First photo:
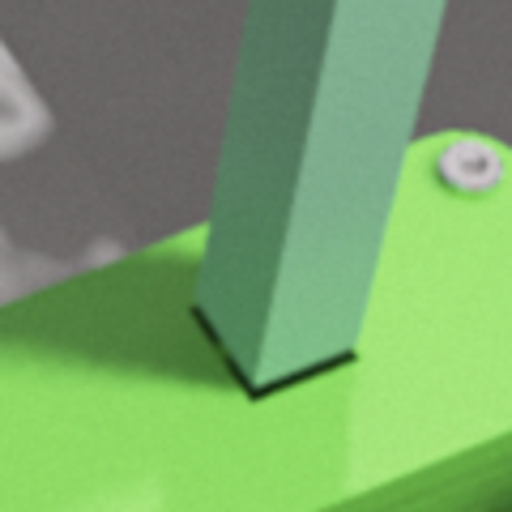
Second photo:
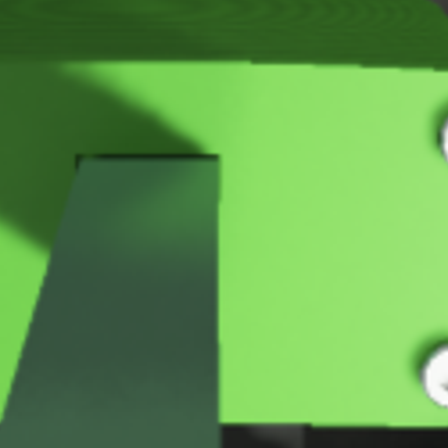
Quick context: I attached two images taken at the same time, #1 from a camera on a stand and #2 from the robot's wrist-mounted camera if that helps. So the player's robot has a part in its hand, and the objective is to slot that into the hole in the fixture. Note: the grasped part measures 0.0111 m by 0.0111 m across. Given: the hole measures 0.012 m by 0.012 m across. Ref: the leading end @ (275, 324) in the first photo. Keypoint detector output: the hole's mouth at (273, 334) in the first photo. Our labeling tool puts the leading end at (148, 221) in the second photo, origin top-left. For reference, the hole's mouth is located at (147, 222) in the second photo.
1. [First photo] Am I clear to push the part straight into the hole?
Yes. It's lined up and straight, so guide it straight in.
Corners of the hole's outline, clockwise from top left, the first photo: (186, 308), (296, 265), (361, 360), (250, 405)
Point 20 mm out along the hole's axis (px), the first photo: (301, 208)
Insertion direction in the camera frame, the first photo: [0.00, 0.61, 0.79]
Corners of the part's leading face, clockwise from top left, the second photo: (88, 163), (211, 164), (208, 278), (88, 278)
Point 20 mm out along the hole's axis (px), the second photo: (137, 298)
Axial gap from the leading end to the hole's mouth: 1.1 mm
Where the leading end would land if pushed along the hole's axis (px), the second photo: (149, 218)
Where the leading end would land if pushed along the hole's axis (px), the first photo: (273, 330)
